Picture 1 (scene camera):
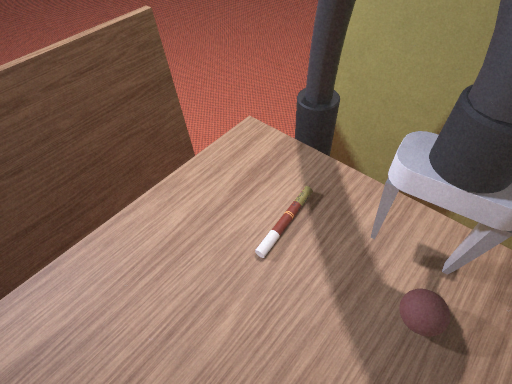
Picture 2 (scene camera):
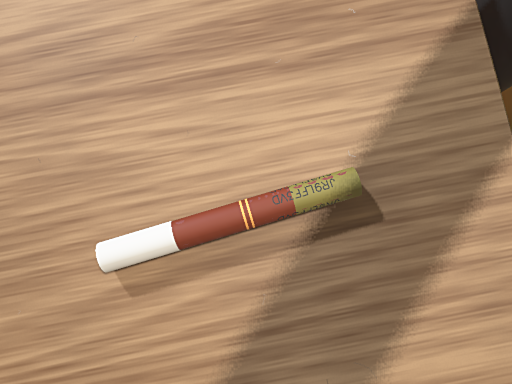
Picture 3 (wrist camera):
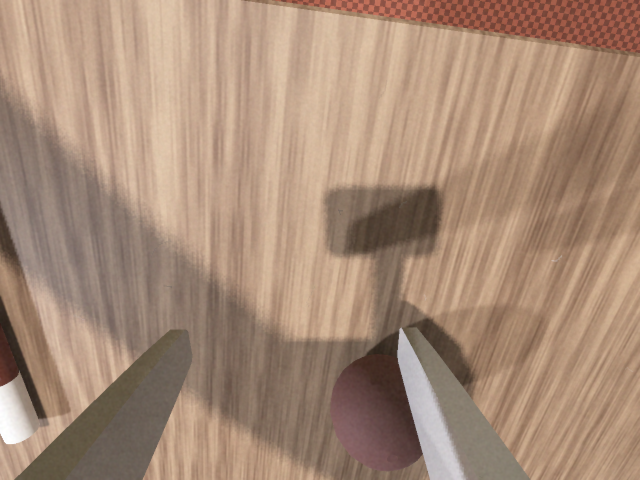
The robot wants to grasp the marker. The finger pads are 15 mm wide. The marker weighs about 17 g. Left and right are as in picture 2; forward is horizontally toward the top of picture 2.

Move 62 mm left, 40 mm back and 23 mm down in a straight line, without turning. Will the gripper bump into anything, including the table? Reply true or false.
true
